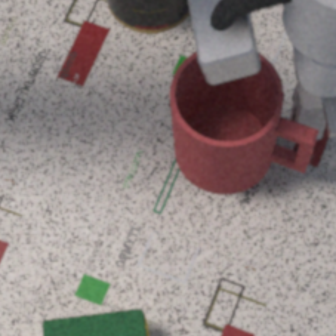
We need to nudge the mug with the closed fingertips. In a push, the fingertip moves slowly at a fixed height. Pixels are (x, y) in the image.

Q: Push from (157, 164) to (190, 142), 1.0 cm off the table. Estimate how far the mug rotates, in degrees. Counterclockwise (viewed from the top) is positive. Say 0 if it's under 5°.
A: -17
